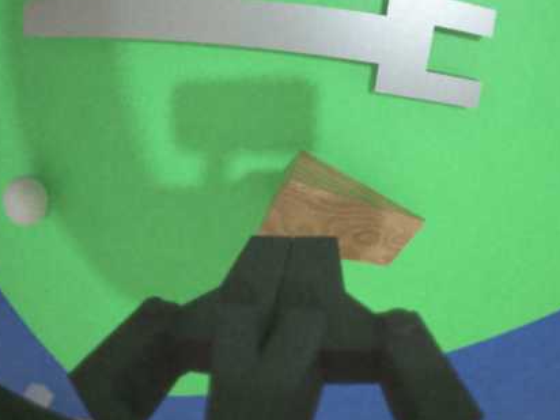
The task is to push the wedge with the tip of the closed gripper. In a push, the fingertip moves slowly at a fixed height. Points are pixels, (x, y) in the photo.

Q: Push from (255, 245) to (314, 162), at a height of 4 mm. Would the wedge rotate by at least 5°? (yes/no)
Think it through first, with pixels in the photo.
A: In the photo, it goes mostly up.
The center of mass is at (328, 213). Projected to the push's height, it's at (329, 204).
The push's line passes left of the center of mass.
Pushing up, left of the center of mass, turns it clockwise.
Answer: yes
